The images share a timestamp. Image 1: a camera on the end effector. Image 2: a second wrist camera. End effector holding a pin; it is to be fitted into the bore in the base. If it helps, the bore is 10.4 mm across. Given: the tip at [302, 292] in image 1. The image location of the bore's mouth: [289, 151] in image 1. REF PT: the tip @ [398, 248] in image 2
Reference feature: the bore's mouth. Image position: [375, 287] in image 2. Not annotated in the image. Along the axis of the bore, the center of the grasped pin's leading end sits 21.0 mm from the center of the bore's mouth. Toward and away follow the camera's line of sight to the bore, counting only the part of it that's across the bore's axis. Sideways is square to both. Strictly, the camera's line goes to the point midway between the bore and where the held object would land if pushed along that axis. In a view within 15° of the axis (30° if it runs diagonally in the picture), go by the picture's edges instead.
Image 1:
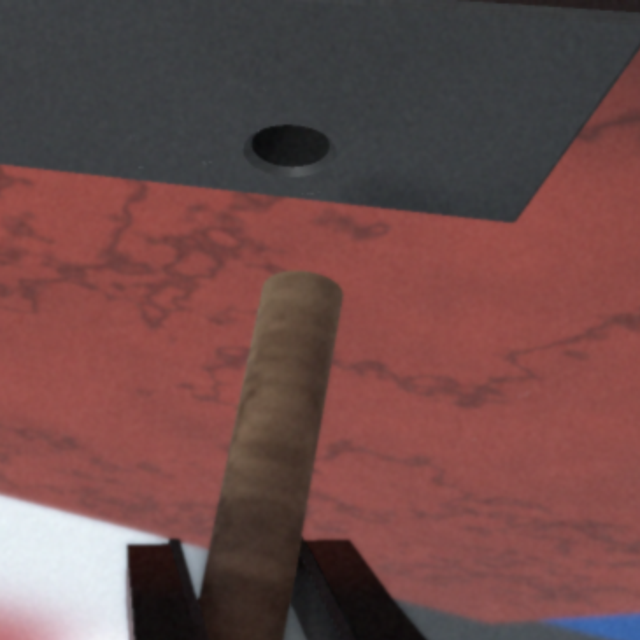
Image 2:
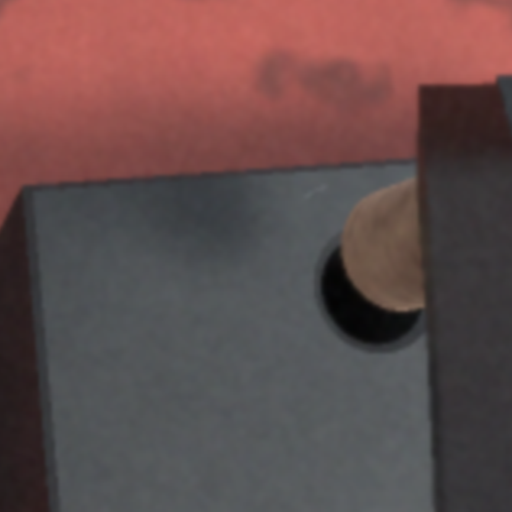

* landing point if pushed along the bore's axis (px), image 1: [323, 155]
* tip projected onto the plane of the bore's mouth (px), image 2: [330, 291]
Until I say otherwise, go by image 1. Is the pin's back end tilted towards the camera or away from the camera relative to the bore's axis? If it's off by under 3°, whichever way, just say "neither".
towards
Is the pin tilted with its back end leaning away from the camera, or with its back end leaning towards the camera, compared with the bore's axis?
towards
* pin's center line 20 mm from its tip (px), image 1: [276, 428]
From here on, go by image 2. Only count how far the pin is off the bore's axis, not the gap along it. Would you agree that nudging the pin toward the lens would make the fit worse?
Yes
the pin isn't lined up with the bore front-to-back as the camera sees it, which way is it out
forward, toward the camera
